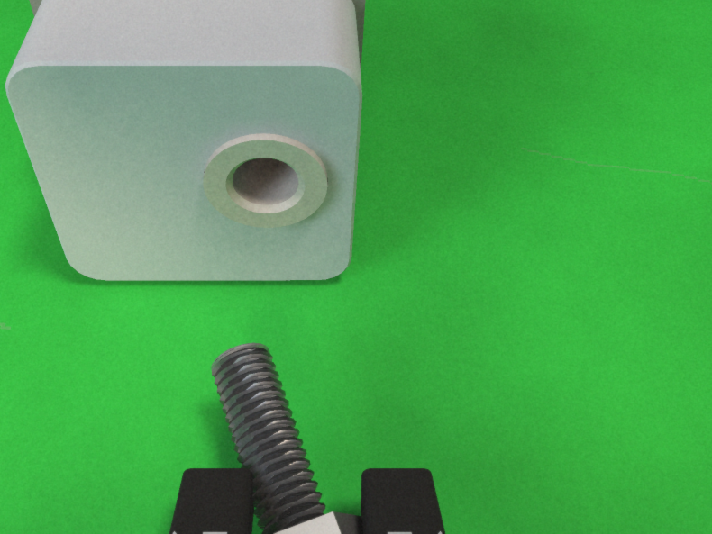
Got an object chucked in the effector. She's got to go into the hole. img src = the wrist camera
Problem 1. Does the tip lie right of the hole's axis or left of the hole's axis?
Left

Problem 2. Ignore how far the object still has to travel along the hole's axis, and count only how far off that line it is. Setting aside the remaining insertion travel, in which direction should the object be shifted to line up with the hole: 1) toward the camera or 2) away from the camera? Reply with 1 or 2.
1

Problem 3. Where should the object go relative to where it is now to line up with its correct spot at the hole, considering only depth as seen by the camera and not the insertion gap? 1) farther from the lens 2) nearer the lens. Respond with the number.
2

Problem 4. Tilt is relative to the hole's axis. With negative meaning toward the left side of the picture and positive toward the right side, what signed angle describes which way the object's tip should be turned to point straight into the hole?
+20°

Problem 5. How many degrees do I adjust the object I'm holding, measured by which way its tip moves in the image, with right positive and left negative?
20°

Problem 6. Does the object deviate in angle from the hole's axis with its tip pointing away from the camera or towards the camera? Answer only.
Towards

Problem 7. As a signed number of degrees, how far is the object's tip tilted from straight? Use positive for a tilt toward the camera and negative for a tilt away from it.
+5°
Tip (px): [239, 358]
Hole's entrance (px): [265, 186]
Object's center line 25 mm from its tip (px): [291, 514]
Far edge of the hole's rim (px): [263, 209]
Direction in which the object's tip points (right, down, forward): [-0.34, -0.75, 0.57]
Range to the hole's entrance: 12.6 cm

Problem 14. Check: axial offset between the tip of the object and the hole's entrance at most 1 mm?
No
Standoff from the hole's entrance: 25.3 mm
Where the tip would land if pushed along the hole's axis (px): [248, 237]
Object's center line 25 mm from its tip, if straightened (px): [228, 518]
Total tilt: 21°
